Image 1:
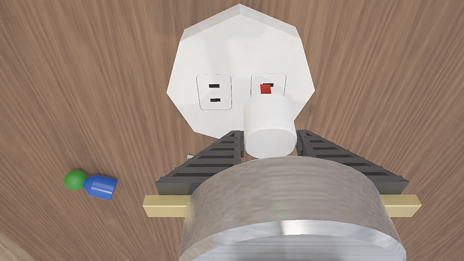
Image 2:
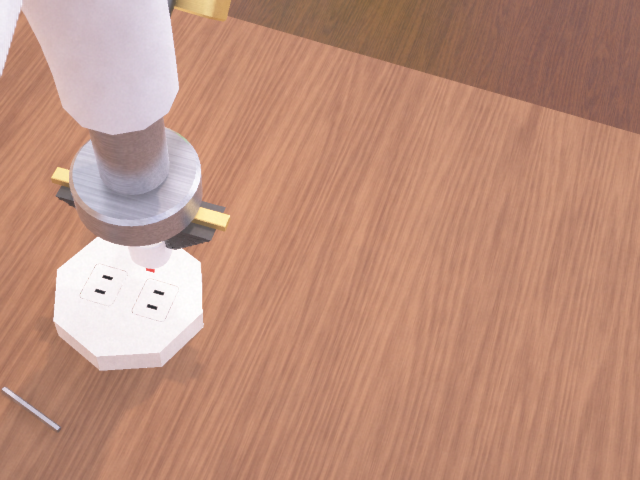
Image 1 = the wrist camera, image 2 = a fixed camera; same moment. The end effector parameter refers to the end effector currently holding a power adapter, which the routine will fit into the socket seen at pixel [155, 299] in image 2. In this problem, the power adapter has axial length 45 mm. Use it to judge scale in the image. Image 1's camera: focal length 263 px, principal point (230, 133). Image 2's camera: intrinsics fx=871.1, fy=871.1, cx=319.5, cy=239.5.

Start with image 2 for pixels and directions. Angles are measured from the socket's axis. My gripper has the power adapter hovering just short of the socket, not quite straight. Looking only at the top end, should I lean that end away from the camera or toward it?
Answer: Away from the camera.
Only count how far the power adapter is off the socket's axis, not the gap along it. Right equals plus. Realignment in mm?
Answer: -2.8 mm
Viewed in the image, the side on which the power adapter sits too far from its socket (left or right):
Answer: Right
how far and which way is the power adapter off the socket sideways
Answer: 2.8 mm right
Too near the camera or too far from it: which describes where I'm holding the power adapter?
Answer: Too far from it.
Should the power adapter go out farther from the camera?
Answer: No
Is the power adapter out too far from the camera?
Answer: Yes
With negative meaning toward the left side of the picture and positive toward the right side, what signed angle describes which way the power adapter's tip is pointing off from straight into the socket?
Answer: +2°
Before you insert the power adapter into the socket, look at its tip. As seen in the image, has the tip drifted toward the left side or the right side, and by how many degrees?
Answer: The right side, 2 degrees
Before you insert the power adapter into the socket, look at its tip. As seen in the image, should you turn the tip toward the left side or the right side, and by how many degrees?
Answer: The left side, 2 degrees
